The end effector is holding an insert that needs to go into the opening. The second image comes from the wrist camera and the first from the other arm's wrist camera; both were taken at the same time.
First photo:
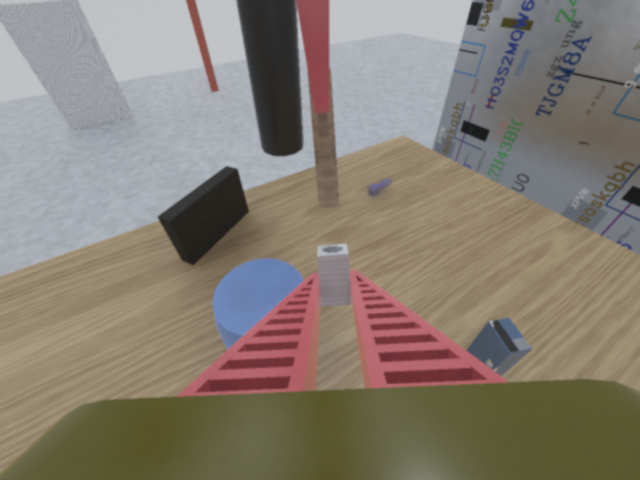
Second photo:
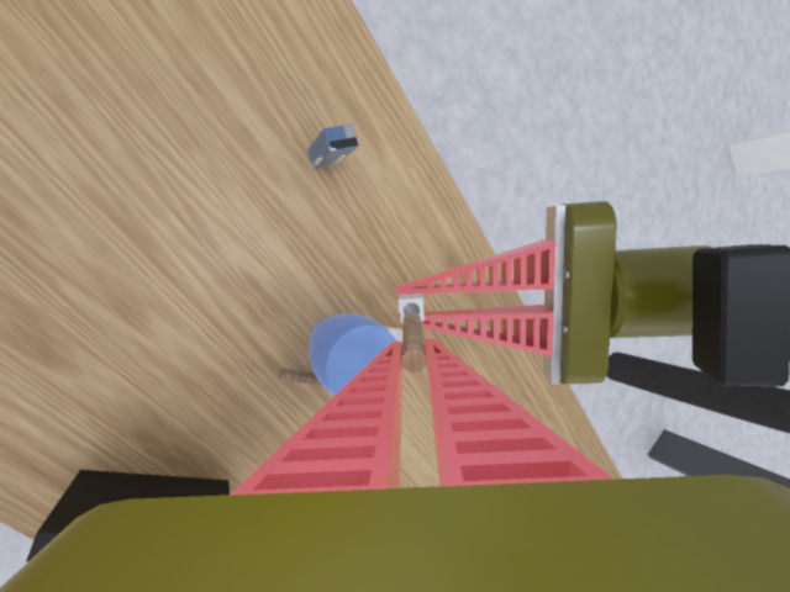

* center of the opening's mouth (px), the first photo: [332, 249]
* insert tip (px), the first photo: [329, 205]
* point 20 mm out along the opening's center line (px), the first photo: [329, 209]
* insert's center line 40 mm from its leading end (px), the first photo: [322, 114]
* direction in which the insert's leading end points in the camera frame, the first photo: [0.08, 0.95, 0.29]
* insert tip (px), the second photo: [412, 320]
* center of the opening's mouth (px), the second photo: [411, 310]
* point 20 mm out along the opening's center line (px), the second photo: [411, 319]
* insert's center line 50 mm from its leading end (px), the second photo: [413, 354]
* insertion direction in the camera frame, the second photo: [0.04, -0.22, 0.98]
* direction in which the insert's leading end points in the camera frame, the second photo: [0.03, -0.21, 0.98]
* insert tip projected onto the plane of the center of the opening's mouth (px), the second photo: [411, 310]
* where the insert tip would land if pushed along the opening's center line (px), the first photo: [332, 249]
